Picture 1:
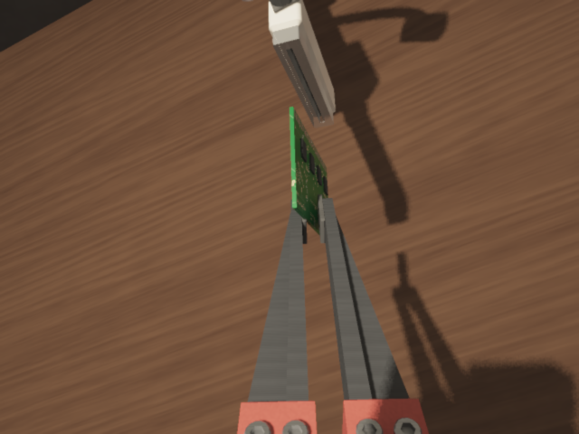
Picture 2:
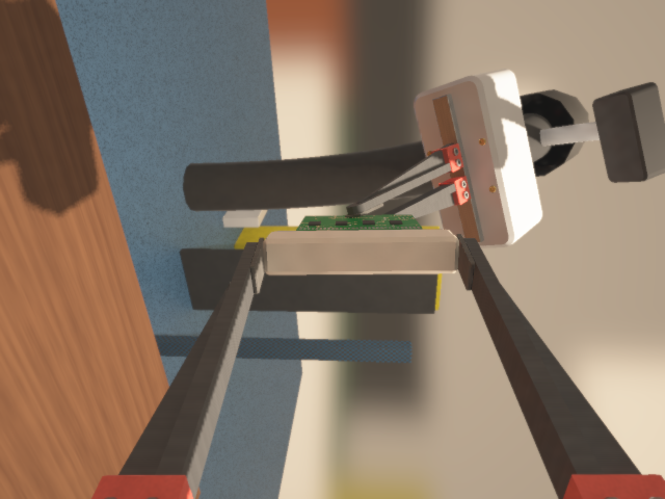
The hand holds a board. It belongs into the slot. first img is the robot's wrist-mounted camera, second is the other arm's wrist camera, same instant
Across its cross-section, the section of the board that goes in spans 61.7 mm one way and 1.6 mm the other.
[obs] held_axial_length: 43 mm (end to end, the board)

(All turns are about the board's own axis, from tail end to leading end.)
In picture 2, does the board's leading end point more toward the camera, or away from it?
Toward
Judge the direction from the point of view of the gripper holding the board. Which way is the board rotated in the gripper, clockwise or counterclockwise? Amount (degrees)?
Counterclockwise, 15°
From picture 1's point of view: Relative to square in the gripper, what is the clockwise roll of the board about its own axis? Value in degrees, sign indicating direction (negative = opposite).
-15
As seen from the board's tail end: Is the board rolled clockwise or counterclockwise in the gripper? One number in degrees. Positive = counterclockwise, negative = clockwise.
15
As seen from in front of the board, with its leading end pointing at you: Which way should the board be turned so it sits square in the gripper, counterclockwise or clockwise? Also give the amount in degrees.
Counterclockwise, 15°
